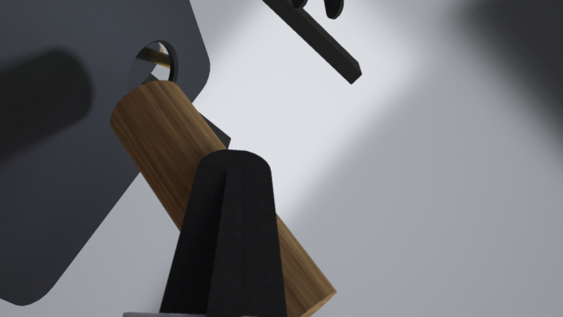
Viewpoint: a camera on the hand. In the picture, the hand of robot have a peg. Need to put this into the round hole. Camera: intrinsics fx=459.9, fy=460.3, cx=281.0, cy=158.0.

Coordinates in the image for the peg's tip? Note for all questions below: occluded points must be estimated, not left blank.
(147, 109)
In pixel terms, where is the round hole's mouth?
(154, 77)
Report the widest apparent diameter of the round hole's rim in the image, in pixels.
70 px
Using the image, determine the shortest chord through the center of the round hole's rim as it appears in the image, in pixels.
44 px
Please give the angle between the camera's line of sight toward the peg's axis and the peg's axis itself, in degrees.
55°
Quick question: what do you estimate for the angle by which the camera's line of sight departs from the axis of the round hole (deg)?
53°
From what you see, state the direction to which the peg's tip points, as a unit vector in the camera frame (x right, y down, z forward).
[-0.60, -0.72, 0.35]
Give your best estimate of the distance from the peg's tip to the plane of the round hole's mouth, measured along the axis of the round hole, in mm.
16.3 mm
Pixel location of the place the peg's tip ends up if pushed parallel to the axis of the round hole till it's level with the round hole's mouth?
(102, 91)
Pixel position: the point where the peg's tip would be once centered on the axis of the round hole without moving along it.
(195, 93)
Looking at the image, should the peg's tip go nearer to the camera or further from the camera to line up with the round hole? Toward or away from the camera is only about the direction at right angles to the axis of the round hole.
further
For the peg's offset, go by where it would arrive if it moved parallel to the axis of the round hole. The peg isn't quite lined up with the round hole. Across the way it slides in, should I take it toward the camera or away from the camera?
away
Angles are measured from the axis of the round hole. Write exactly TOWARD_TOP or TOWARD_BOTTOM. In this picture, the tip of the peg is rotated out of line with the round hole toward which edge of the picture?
TOWARD_TOP
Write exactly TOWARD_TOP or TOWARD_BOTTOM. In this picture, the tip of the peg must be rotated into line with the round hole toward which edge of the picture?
TOWARD_BOTTOM
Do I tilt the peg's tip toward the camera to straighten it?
Yes.
